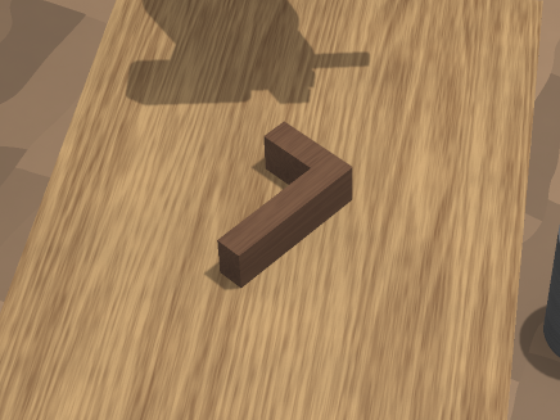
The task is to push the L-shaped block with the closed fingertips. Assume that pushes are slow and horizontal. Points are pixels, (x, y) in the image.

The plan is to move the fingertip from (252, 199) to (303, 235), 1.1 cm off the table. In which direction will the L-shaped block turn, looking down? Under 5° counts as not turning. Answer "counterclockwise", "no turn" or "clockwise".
counterclockwise

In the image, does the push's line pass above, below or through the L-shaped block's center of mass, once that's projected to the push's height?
Below it

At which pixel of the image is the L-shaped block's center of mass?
(290, 201)

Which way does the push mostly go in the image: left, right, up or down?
right
